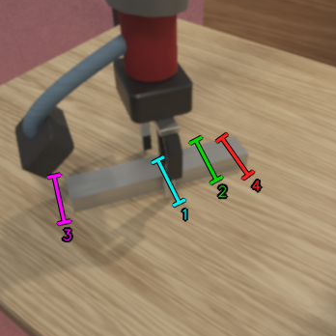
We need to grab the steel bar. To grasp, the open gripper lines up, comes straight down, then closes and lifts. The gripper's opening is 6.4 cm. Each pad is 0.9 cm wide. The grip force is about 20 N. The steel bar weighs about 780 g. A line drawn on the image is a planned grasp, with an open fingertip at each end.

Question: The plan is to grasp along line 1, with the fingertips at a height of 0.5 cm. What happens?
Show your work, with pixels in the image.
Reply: Open fingertips: (157, 160) and (179, 202)
Way in: clear.
The fingers overlap it by 1.3 cm from their tips.
Width at the pads: 3.0 cm
Once gripped, the pads press on it head-on.
Weight: about 780 g
Center of mass: (160, 171), 0.5 cm horizontally from the middle of where it's gripped
The pads can hold that.
Answer: It's held firmly, and lifts cleanly.
